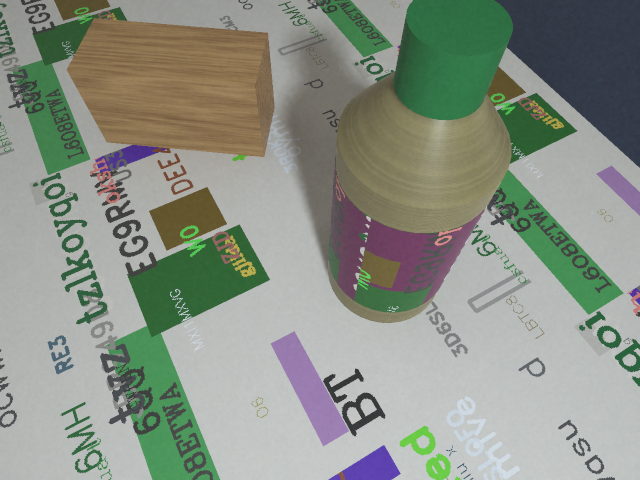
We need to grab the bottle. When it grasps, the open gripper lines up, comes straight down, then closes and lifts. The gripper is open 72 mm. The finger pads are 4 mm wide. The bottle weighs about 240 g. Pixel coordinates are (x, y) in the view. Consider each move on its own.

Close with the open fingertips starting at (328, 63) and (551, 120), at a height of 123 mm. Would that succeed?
Yes.

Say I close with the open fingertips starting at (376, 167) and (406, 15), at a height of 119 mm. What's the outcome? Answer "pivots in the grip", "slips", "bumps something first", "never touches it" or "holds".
slips

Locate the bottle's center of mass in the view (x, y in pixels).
(402, 205)

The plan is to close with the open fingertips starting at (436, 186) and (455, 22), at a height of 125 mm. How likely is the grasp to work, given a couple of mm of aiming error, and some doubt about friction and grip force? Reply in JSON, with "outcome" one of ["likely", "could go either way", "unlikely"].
{"outcome": "likely"}

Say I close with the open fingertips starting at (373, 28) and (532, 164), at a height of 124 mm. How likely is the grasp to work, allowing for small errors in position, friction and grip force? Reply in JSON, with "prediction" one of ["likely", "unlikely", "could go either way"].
{"prediction": "likely"}

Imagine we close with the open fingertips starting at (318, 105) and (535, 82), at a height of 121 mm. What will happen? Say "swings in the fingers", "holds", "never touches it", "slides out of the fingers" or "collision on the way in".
holds
